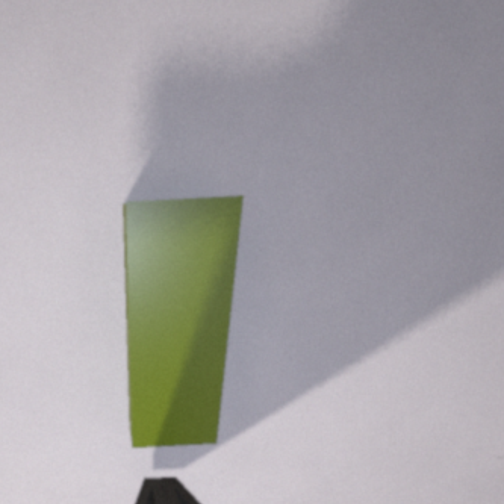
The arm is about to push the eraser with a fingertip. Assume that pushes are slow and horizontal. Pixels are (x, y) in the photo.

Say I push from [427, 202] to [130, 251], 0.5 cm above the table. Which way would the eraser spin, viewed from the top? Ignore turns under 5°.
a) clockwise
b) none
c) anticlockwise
c
